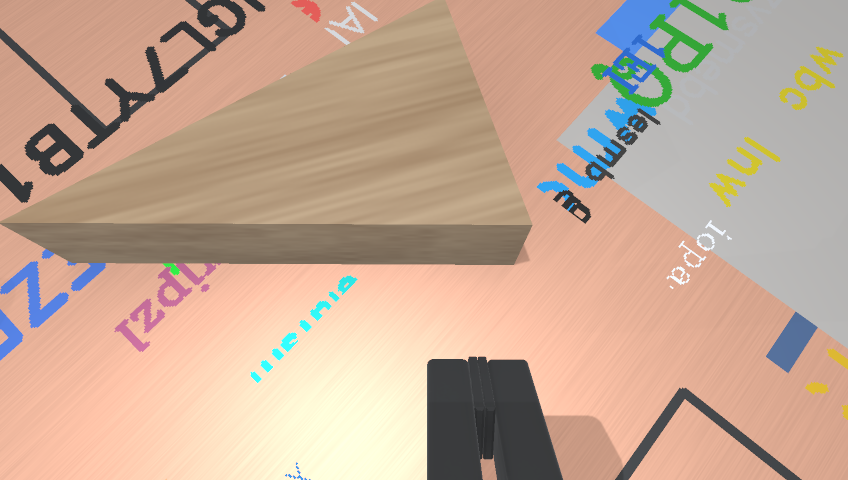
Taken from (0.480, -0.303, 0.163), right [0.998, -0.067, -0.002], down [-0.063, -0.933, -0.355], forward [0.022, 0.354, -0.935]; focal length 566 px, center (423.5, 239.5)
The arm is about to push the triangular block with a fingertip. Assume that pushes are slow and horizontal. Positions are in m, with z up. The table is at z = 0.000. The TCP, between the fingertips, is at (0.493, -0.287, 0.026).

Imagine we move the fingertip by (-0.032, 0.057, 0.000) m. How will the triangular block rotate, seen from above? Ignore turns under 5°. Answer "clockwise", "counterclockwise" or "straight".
straight

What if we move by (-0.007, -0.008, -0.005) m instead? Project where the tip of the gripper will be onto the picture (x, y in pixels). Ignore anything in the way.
(450, 419)

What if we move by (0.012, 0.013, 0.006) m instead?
(522, 314)

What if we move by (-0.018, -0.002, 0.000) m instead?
(401, 393)
